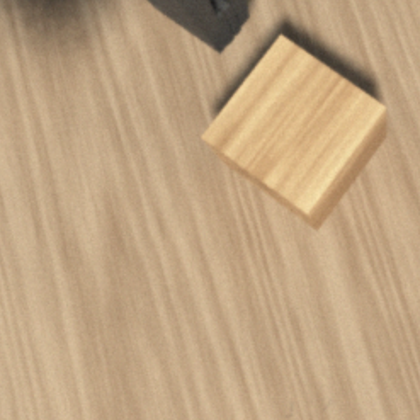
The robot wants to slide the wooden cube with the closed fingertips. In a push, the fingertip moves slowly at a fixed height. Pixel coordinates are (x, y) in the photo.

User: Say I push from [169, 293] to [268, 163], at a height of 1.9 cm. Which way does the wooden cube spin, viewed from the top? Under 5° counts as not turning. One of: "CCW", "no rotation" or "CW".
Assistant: no rotation
